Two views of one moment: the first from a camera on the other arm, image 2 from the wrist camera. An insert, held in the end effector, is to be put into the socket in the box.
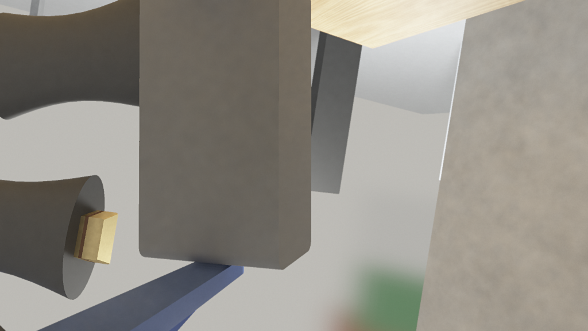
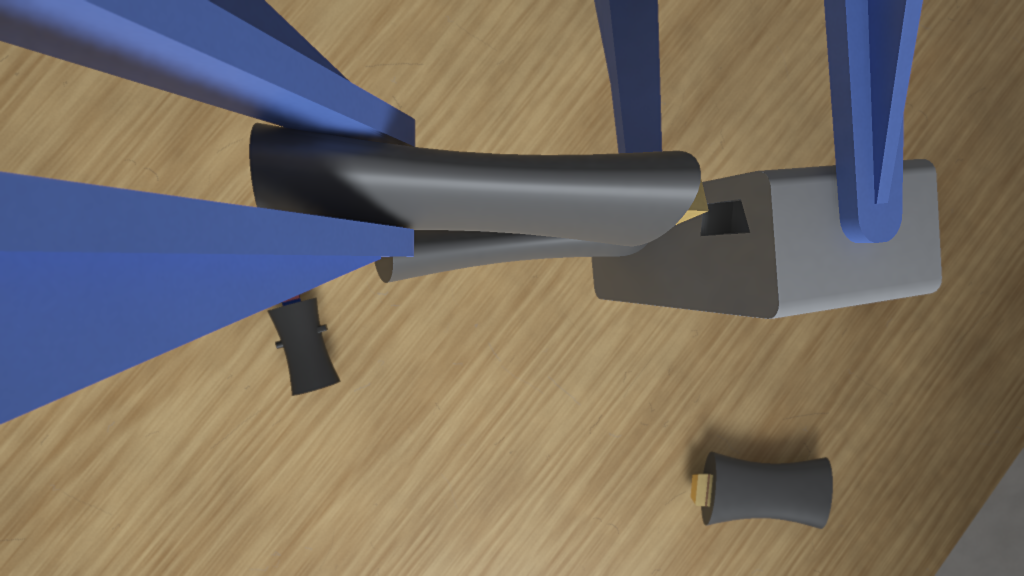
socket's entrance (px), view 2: [722, 218]
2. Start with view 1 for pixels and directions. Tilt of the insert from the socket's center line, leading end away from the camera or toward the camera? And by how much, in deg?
away, 8°
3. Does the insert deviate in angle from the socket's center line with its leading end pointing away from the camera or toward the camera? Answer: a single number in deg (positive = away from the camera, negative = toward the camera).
8
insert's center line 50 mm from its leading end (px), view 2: [435, 192]
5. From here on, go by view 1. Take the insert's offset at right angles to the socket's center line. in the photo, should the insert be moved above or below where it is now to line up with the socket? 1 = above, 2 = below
1
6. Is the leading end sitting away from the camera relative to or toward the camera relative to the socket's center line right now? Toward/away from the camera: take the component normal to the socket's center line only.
toward
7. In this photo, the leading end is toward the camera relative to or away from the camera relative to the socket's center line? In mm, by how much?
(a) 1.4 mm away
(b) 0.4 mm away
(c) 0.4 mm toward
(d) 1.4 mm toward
d
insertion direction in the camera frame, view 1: [0.95, 0.00, -0.32]
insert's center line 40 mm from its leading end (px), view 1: [6, 225]
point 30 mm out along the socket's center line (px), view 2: [602, 230]
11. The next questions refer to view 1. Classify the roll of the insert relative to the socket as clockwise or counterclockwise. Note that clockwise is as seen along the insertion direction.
counterclockwise
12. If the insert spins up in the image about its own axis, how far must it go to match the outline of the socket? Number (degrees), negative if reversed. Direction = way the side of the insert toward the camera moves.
-9
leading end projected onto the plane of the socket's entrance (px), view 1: [150, 242]
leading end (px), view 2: [686, 203]
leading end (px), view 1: [107, 239]
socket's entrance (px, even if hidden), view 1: [158, 202]
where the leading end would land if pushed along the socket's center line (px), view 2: [757, 197]
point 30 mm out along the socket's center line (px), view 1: [86, 200]
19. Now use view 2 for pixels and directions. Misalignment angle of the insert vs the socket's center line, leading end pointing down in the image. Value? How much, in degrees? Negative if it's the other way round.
7
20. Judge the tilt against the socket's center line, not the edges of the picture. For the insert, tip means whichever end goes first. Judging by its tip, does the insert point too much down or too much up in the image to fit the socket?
down
